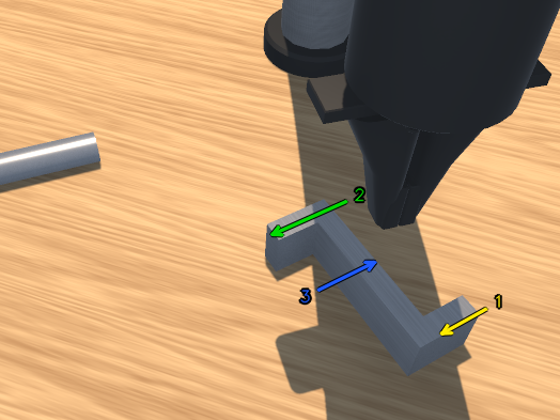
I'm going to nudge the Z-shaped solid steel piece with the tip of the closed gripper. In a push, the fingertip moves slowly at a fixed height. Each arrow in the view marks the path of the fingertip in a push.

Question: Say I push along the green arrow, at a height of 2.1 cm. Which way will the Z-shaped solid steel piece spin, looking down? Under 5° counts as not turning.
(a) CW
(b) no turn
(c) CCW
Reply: c
